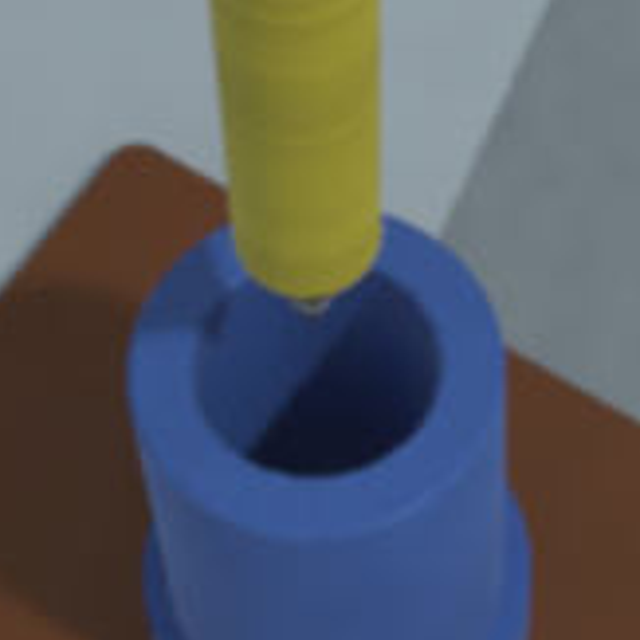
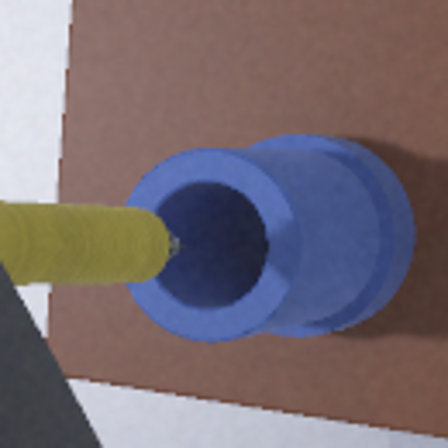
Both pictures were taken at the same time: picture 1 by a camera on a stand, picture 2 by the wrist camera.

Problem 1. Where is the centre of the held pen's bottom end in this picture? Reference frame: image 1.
(311, 313)
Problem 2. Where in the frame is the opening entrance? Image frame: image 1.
(315, 363)
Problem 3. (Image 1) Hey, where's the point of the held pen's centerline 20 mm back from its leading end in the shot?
(303, 165)
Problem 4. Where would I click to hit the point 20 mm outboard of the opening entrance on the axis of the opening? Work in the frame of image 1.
(299, 205)
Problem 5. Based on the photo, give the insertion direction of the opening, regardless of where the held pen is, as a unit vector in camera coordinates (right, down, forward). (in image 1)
[0.03, 0.47, 0.88]
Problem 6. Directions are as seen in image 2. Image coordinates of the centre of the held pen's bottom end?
(180, 245)
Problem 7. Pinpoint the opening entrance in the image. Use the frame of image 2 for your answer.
(205, 245)
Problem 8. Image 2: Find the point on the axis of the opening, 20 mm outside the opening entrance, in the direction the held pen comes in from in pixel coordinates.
(139, 252)
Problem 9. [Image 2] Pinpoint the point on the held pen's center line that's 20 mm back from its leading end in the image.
(101, 244)
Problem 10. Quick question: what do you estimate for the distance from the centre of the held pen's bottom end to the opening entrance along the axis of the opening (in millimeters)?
7
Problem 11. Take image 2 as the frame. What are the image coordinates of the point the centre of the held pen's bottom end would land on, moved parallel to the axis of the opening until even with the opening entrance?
(203, 243)
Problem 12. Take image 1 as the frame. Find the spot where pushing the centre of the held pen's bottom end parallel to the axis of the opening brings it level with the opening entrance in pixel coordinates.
(317, 368)
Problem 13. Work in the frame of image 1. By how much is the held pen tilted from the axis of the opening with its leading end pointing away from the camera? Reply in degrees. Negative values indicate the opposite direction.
4
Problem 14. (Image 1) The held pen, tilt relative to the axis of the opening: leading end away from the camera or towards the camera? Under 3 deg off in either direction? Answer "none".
Away
